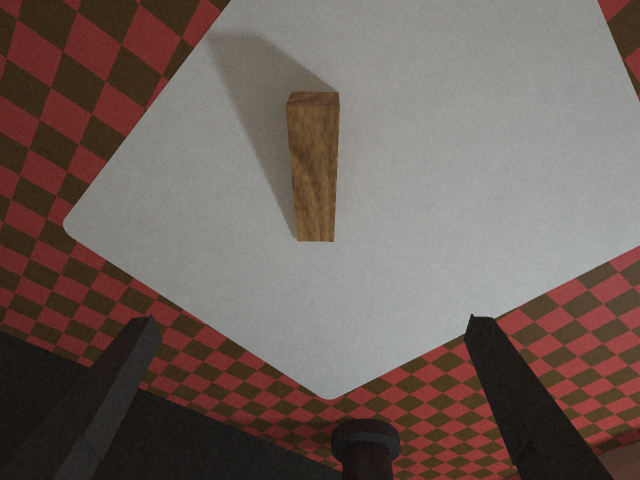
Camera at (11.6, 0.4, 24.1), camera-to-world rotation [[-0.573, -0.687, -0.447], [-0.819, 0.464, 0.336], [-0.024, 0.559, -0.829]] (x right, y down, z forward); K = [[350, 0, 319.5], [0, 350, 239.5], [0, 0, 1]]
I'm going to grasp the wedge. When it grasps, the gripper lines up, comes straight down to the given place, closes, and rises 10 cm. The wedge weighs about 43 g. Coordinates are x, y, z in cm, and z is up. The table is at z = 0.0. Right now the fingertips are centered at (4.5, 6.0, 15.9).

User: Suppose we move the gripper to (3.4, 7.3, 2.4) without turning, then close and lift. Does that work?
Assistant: No.

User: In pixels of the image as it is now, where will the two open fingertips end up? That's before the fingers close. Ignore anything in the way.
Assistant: (237, 194) and (390, 191)
